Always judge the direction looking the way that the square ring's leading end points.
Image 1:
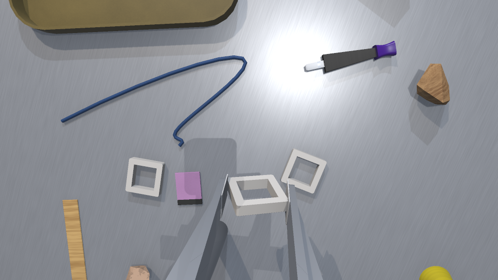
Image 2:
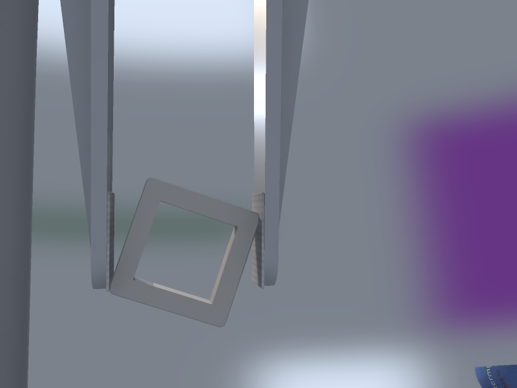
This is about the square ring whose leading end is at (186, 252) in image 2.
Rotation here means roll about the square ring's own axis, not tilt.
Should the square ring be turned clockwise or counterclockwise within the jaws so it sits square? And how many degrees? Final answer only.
18° clockwise

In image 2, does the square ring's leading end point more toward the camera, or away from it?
Toward

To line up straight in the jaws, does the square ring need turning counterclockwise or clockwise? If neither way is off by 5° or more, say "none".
Clockwise

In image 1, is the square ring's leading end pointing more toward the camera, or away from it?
Away
